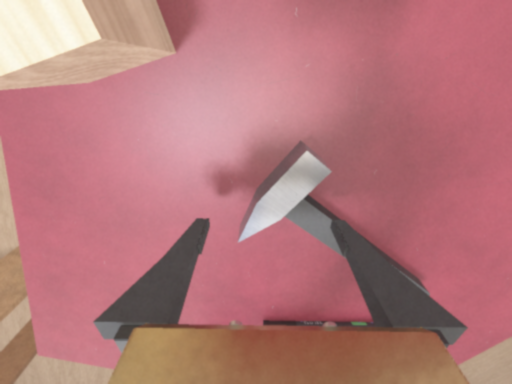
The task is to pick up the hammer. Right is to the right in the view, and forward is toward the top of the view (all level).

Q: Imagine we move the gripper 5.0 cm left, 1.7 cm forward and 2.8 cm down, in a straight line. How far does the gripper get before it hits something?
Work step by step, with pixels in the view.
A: Path of the gripper's tip: [270, 222] to [206, 183]
Height above the table: 3.2 cm to 0.4 cm
After 2.9 cm, a finger hits the hammer at [296, 203].
Answer: About 2.9 cm
